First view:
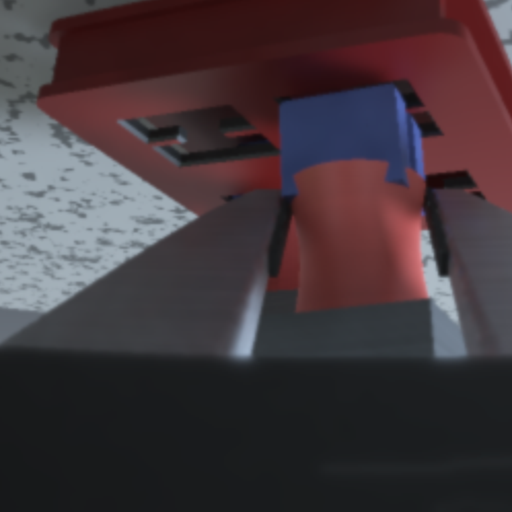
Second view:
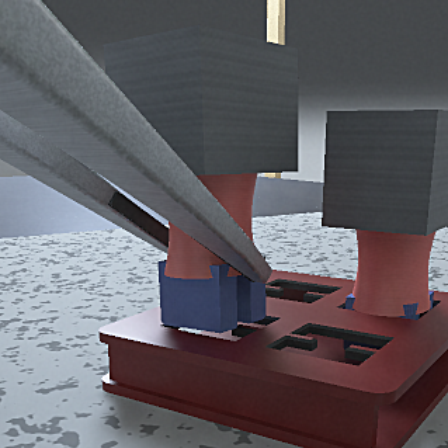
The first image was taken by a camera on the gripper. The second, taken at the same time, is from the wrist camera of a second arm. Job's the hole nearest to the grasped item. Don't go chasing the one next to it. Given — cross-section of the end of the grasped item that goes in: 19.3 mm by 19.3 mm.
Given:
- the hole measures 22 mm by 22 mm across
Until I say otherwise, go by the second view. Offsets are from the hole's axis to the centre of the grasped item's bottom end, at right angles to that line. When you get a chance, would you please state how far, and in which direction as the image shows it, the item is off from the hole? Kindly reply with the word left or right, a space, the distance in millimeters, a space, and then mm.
left 1.9 mm
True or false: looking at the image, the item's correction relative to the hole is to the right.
True
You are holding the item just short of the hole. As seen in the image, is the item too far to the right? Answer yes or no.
No
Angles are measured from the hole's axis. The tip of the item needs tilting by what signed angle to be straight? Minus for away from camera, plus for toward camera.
-4.0°
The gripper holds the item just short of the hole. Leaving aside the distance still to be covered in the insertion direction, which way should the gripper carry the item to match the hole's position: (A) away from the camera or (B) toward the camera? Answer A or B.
A
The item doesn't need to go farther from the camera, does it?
Yes, it does.
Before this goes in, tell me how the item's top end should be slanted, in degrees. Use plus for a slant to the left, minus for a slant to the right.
-1.6°
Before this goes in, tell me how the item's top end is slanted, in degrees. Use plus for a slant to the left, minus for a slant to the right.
+1.6°
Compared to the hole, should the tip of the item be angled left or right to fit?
Left.
